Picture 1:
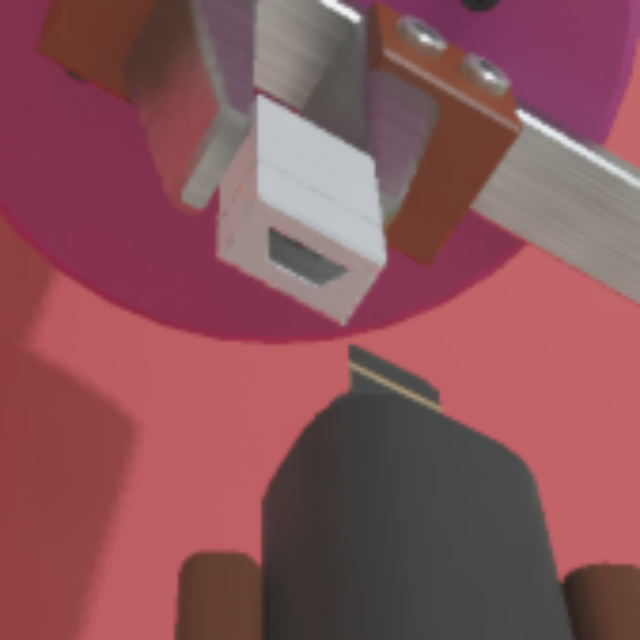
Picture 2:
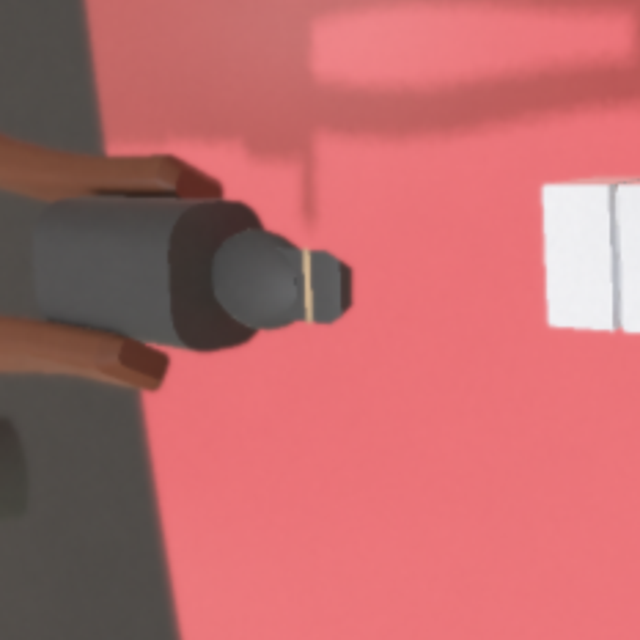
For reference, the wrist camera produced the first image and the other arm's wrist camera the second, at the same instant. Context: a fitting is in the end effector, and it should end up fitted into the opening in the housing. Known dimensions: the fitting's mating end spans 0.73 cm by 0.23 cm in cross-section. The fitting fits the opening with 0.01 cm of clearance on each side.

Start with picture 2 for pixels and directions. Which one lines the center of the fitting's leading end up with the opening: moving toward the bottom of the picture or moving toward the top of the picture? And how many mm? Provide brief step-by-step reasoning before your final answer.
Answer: Tip at [346, 287], opening at [564, 250]
Gap along the axis ≈ 22.6 mm
Pushed straight in, it lands at [539, 302]
Its miss has a component of 52.8 px toward the bottom of the picture
Scale that way ≈ 11.63 px/mm
Offset = 52.8 / 11.63 = 4.5 mm
So: up, 4.5 mm

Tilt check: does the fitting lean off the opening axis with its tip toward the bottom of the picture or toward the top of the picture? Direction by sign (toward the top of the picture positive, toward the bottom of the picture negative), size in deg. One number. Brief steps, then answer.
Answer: Tip at [346, 287]
30 mm back along its center line: [156, 269]
If it were straight, that would be at [156, 269]
The difference has a component of 0.0 px toward the bottom of the picture
At about 8.69 px/mm, that's 0.0 / 8.69 = 0.0 mm
Its rear end leans asin(0.0 / 30) = 0° that way
So: 0

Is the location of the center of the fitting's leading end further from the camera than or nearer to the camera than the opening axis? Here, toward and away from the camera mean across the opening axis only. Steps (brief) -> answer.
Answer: Picture 2: tip at [346, 287], opening at [564, 250]
Picture 1: tip at [384, 372], opening at [301, 261]
Let g be the gap along the axis, d the offset away from picture 2's camera, and s the offset downward in picture 2
s ≈ 4.5 mm
In picture 2 it looks 20.7 mm out along the axis: 0.84 g - 0.55 d + 0.01 s = 20.7
In picture 1 it looks 7.9 mm out along the axis: 0.41 g + 0.84 d + 0.35 s = 7.9
Solving: g = 22.4 mm, d = -3.4 mm
So: nearer
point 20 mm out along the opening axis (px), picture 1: [306, 376]
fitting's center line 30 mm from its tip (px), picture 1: [411, 612]
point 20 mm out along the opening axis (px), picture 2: [392, 243]
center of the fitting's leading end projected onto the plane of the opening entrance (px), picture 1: [369, 242]
